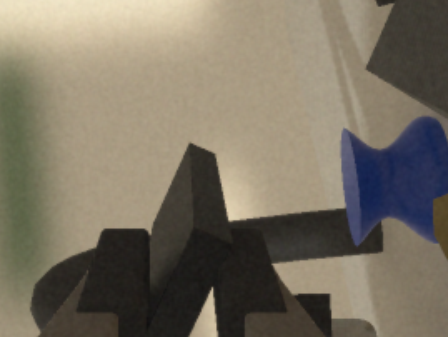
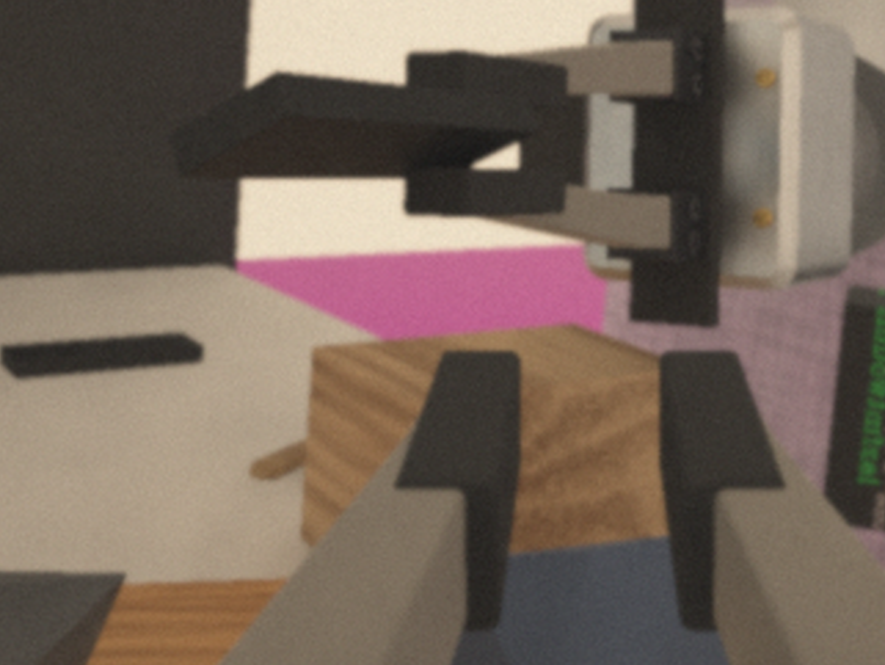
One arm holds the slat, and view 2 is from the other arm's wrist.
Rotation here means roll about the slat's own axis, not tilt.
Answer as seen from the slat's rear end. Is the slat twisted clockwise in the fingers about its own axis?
Yes
